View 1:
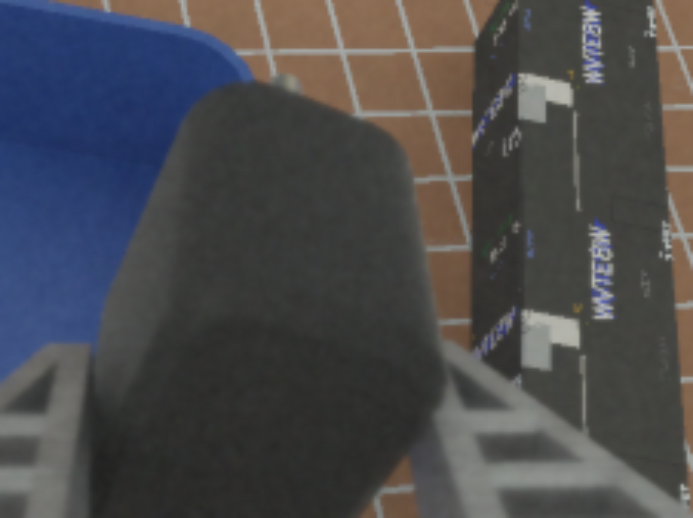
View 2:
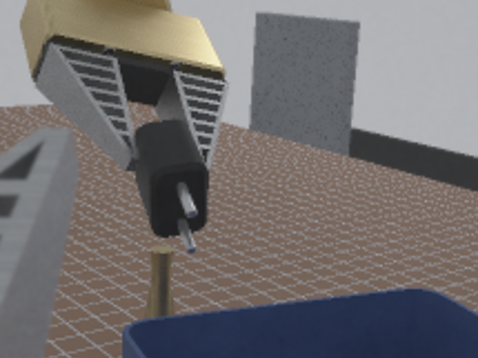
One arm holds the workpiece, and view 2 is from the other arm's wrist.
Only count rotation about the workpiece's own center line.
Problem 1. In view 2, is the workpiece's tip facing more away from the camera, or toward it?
Toward

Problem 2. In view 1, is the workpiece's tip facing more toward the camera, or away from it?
Away

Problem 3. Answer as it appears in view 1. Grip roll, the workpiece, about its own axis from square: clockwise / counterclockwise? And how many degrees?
22° clockwise

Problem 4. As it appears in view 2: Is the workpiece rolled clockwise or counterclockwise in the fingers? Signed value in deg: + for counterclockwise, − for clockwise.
22
